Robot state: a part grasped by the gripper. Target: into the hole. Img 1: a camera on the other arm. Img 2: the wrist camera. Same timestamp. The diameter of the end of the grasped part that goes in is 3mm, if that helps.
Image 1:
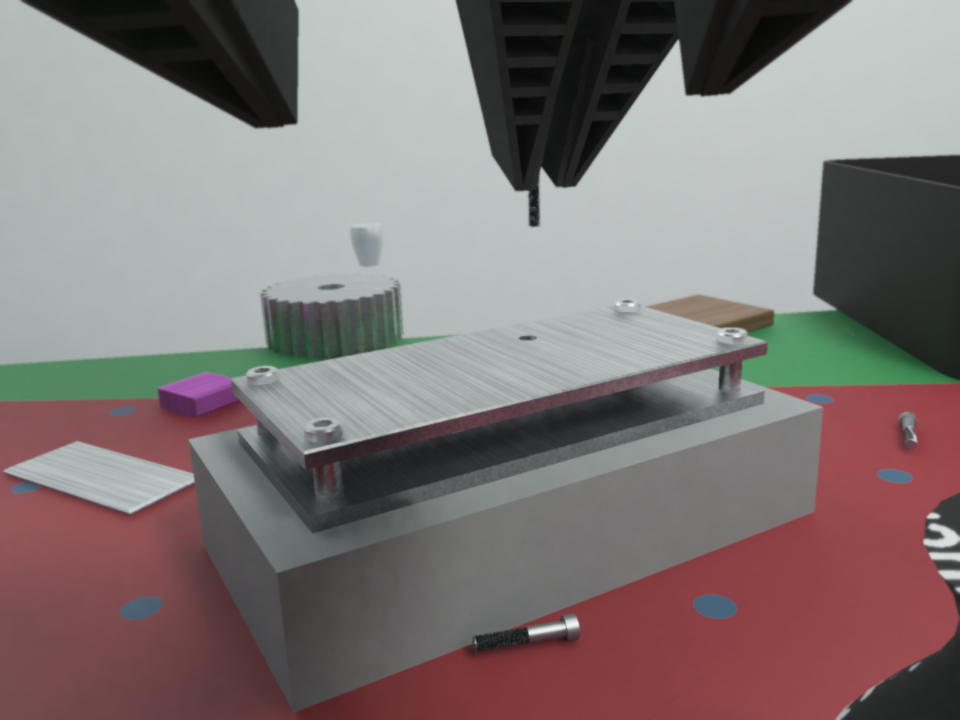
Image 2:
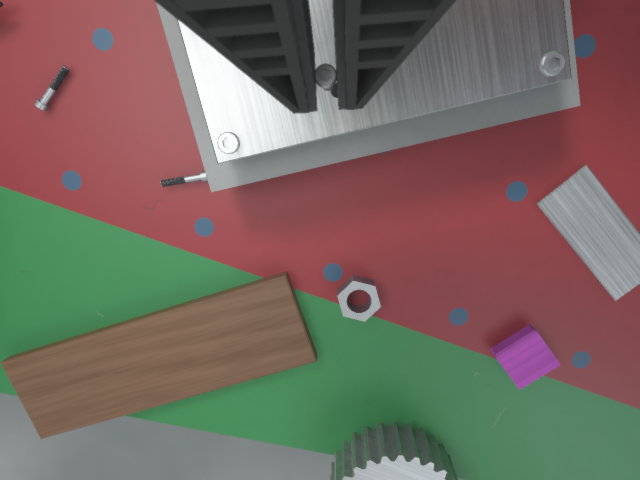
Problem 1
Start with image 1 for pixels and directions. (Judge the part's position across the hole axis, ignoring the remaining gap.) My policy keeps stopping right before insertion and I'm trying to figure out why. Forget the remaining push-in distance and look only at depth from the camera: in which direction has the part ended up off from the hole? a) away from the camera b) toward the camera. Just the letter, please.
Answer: a

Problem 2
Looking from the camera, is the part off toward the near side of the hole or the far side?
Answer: Far side
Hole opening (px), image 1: (527, 338)
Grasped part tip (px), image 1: (534, 226)
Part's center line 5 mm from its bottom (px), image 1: (533, 204)
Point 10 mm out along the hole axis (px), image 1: (526, 296)
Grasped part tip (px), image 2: (327, 84)
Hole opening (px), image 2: (338, 90)
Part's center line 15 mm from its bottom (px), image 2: (326, 78)
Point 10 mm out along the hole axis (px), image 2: (338, 87)
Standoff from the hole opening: 26.2 mm
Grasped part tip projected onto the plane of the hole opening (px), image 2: (329, 93)
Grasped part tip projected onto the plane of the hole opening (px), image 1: (536, 335)
